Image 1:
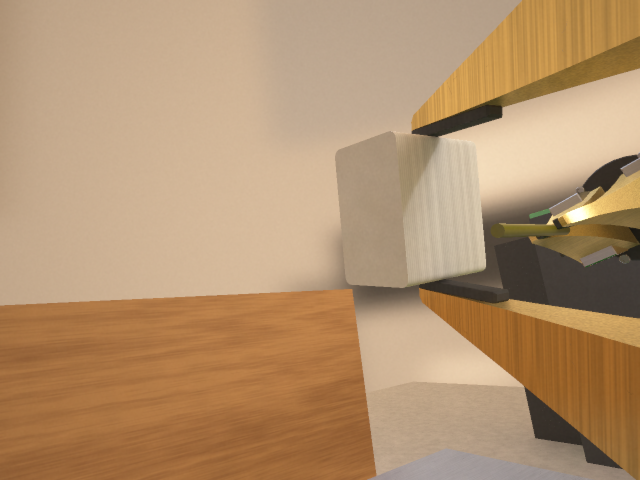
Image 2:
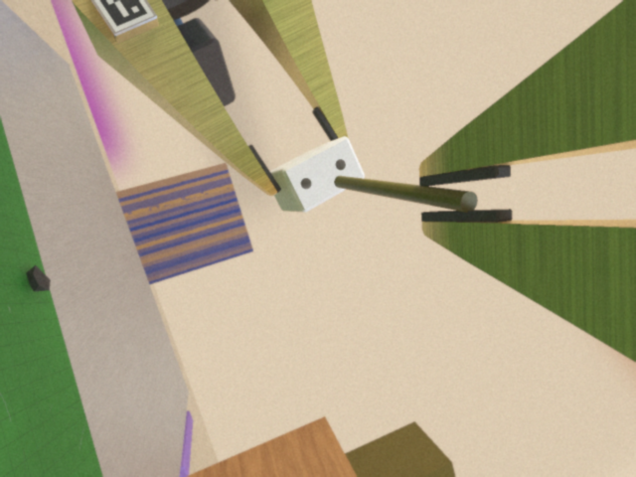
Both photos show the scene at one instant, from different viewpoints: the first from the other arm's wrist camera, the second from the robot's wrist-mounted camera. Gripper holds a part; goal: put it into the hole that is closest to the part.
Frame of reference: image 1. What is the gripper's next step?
Tilt the part's back end 2° toward the top of the picture and 6° toward the viewer, pivoting on its tip. Move the part 2.7 mm toward the bottom of the picture and 1.8 mm toward the viewer. Then slide it straight in.
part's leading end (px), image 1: [497, 230]
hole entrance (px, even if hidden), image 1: [454, 245]
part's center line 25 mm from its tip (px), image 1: [528, 230]
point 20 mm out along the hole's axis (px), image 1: [495, 240]
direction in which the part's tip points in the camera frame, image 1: [-0.74, 0.02, -0.67]
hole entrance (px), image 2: [306, 183]
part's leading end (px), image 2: [339, 181]
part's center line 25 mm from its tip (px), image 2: [376, 187]
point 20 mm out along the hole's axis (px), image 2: [325, 180]
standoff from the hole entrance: 25.3 mm
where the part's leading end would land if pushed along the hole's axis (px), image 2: [313, 185]
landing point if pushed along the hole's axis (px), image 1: [447, 236]
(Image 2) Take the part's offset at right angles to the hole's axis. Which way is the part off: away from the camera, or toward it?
away
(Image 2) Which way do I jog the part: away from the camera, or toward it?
toward
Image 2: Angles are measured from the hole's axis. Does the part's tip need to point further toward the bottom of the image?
Yes
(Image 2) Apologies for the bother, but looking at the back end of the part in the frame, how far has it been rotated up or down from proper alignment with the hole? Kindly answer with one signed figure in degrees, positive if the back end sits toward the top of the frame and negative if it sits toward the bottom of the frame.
-7°
